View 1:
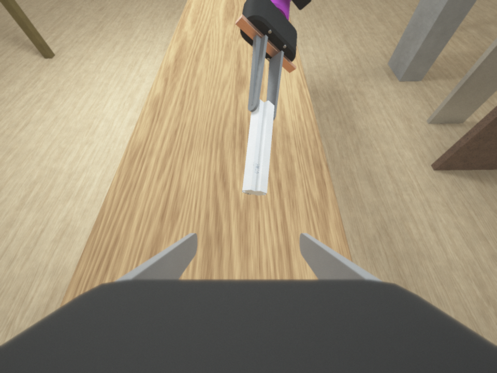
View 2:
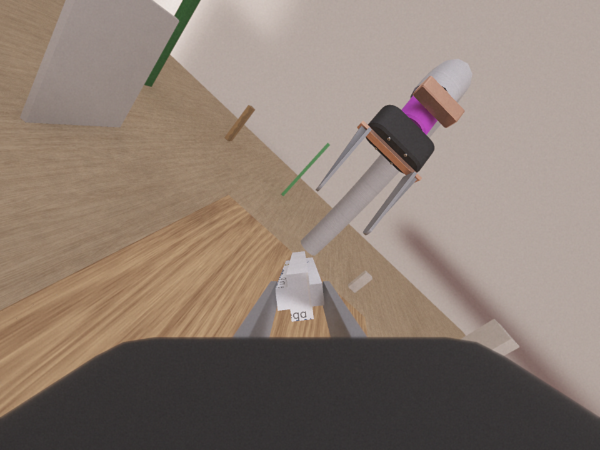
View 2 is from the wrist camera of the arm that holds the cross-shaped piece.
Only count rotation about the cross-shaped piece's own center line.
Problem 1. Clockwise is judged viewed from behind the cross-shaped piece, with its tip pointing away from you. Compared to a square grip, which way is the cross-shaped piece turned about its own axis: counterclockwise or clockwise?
counterclockwise

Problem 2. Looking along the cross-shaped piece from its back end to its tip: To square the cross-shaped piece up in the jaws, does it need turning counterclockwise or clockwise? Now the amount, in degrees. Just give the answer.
clockwise, 7°

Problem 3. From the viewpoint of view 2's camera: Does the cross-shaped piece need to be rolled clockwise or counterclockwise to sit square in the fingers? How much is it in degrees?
clockwise, 7°

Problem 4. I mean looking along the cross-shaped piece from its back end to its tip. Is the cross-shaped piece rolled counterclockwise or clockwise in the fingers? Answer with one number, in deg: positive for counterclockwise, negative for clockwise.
7
